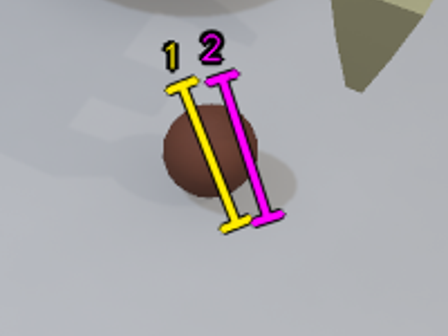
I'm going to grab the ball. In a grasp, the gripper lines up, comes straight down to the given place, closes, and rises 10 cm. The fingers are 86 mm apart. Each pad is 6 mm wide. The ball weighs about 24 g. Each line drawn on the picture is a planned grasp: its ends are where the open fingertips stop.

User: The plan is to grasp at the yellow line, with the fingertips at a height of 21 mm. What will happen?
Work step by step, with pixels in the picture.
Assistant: Open fingertips: (182, 85) and (236, 223)
Way in: clear.
The fingers overlap it by 21 mm from their tips.
Width at the pads: 41 mm
Once gripped, the pads press on it head-on.
Weight: about 24 g
Center of mass: (210, 150), 1 mm horizontally from the middle of where it's gripped
The pads can hold that.
Answer: It's held firmly, and lifts cleanly.
